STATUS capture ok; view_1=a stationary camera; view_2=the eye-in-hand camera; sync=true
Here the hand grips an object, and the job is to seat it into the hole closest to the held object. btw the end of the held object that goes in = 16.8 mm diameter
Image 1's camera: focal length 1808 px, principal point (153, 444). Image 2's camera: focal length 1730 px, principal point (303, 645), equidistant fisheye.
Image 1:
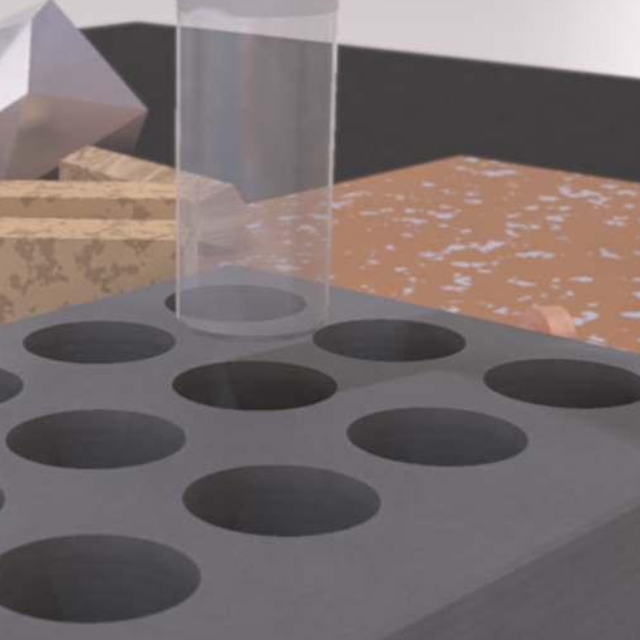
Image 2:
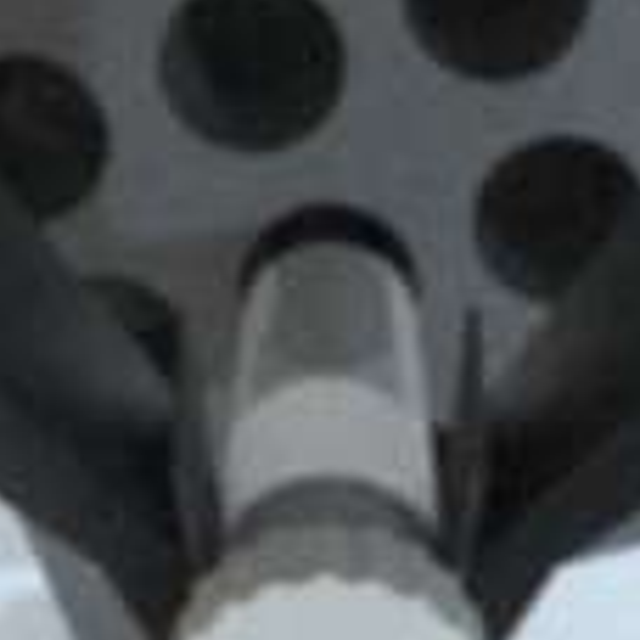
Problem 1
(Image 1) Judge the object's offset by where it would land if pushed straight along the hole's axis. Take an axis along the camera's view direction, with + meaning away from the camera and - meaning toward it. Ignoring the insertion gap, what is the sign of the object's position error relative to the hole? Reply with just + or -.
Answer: +
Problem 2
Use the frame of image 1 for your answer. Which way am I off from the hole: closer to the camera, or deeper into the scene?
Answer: Deeper into the scene.
